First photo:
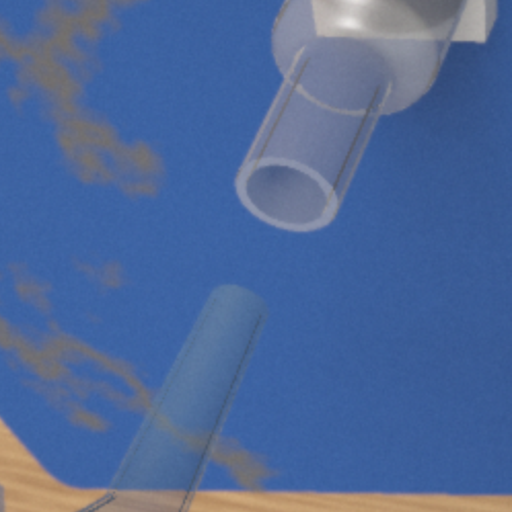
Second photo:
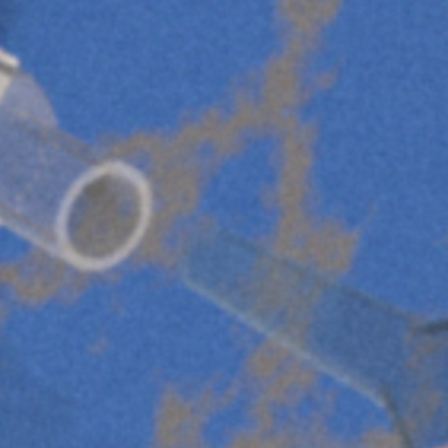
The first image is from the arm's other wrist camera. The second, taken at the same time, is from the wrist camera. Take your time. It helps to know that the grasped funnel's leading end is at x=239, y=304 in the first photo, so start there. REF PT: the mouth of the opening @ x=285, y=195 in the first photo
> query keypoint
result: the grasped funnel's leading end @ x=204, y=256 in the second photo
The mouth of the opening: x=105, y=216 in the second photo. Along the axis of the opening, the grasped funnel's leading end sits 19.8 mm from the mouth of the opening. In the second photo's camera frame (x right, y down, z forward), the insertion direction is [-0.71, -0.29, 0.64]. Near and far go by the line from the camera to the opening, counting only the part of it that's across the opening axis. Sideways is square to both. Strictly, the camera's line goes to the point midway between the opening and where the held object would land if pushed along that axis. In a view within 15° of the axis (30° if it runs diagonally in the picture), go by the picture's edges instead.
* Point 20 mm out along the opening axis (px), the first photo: x=237, y=298
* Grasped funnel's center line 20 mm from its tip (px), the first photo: x=186, y=417
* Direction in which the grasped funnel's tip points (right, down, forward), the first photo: [0.45, -0.79, 0.42]
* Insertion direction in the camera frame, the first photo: [0.45, -0.79, 0.42]
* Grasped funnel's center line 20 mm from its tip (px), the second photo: x=314, y=314
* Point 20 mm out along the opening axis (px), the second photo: x=199, y=268
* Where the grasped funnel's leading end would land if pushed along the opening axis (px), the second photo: x=110, y=206
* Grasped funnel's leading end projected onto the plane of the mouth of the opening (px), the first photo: x=286, y=202
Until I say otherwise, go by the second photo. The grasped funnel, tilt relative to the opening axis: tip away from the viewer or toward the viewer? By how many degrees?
0 degrees
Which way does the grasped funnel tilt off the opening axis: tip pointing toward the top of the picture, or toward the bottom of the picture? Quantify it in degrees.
0 degrees
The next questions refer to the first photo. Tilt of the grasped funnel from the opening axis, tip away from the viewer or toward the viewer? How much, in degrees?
0 degrees
